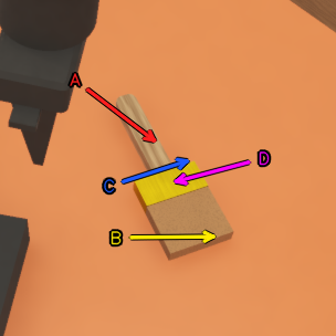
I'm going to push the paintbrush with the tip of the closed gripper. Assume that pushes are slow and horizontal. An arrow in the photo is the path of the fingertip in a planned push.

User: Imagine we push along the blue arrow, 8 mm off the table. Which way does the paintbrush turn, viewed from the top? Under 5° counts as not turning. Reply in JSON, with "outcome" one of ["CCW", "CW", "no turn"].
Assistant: {"outcome": "CW"}
